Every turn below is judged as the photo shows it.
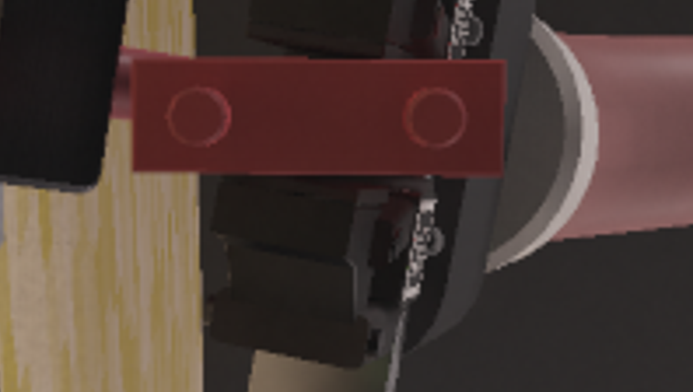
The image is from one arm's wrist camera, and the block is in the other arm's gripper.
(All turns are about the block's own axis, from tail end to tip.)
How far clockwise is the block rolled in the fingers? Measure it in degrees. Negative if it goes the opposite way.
-10
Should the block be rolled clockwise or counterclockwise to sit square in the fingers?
Clockwise
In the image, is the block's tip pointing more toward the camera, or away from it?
Toward
